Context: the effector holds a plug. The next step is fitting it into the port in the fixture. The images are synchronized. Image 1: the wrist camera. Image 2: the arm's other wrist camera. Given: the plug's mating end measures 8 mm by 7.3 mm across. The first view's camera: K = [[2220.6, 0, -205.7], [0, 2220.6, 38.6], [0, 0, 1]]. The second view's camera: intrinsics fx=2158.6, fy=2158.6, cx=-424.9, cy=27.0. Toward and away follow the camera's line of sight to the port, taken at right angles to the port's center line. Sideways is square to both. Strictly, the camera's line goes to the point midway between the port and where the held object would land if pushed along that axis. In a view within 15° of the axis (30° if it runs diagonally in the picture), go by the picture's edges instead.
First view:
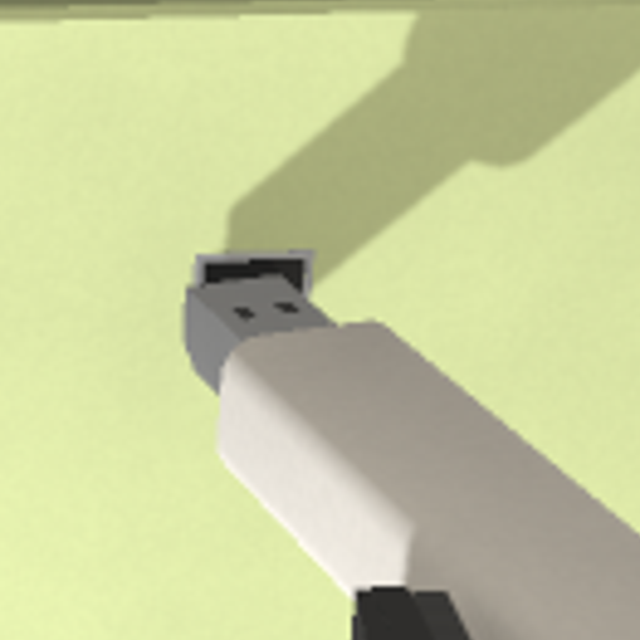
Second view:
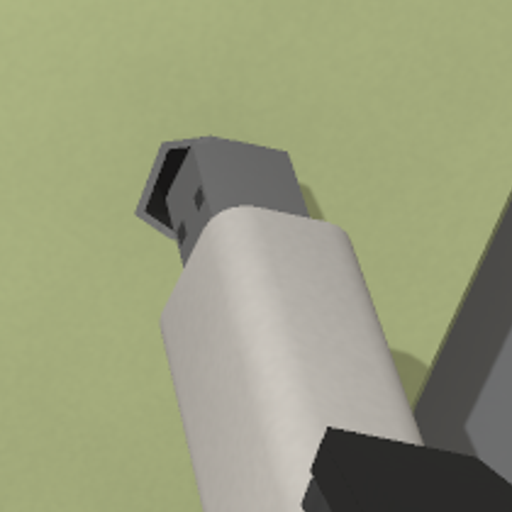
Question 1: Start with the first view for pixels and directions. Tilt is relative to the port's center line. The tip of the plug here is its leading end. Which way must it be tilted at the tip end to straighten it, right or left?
right

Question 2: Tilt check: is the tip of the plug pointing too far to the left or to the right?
left

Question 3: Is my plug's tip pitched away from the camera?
No.

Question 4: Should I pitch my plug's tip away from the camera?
Yes.

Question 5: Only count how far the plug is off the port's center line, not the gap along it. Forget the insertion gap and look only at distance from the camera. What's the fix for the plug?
Move it away from the camera.

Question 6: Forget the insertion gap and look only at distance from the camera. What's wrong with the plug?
Too close to the camera.

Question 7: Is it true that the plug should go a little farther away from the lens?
Yes

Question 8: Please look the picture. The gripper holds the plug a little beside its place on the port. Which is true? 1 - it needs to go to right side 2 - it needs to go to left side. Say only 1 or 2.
1
